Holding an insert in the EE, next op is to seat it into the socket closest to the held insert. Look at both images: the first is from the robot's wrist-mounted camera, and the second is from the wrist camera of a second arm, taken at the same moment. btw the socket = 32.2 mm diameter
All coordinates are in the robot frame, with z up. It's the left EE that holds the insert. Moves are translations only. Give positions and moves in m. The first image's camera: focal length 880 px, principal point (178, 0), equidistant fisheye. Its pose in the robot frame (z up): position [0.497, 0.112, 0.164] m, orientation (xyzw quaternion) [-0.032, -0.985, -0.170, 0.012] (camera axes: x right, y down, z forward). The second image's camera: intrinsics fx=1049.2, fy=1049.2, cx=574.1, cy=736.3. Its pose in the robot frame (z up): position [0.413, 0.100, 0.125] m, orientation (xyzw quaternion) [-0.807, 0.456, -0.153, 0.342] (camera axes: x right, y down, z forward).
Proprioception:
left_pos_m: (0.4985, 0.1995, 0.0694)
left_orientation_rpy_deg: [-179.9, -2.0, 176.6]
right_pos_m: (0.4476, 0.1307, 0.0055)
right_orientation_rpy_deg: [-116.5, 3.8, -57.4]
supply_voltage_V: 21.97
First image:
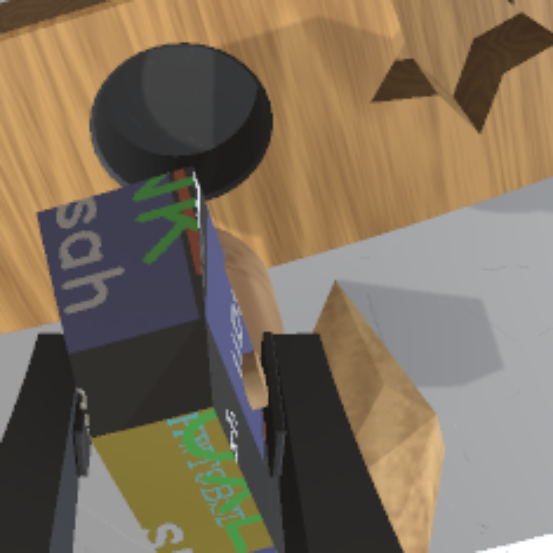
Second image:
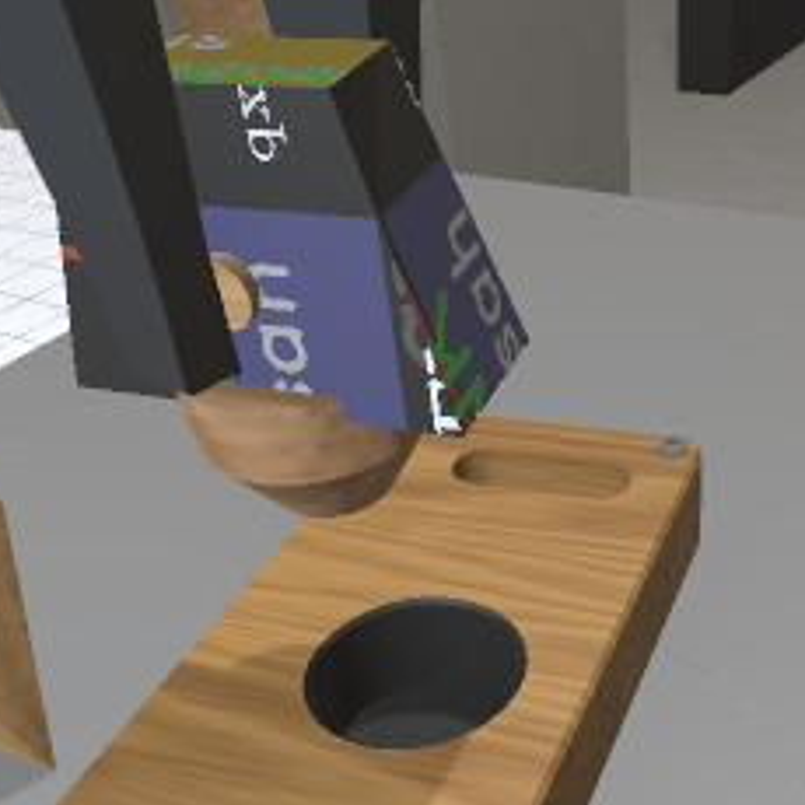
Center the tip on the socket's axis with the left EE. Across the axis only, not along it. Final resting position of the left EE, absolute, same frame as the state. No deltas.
(0.4942, 0.1879, 0.0694)
